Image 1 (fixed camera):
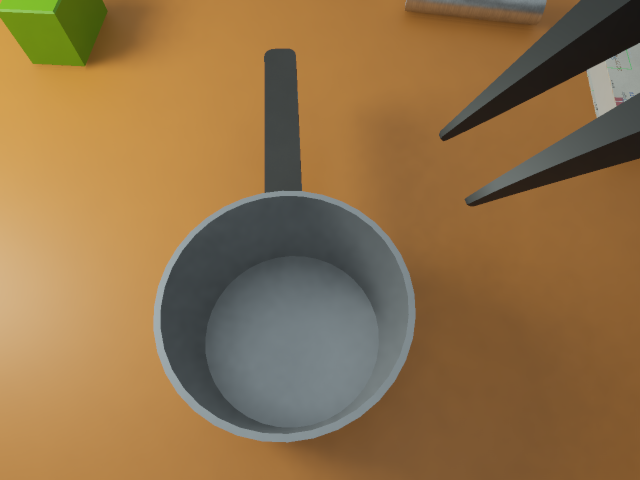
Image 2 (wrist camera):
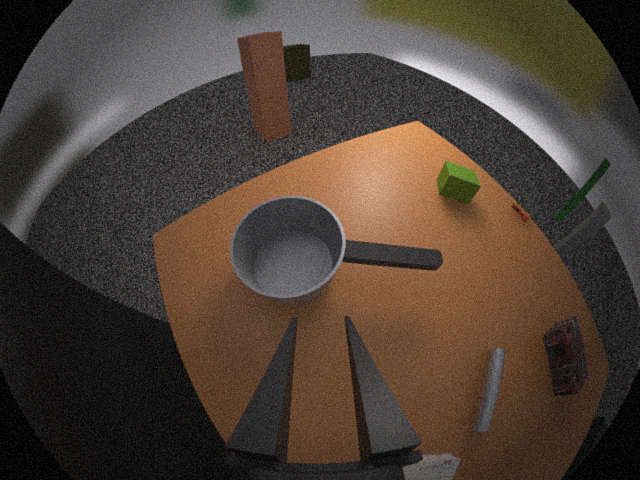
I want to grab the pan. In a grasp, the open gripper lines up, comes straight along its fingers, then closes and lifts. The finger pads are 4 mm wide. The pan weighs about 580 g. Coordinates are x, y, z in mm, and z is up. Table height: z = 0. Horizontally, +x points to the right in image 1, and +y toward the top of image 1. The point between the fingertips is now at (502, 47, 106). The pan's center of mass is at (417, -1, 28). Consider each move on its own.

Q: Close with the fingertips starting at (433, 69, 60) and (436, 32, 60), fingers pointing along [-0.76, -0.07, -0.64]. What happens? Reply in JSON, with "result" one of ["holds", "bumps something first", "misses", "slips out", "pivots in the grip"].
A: {"result": "pivots in the grip"}

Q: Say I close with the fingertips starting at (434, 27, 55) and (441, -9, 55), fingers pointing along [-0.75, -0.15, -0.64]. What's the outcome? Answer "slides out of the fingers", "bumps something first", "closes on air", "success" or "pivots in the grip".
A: bumps something first

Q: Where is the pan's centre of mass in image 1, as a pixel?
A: (289, 312)
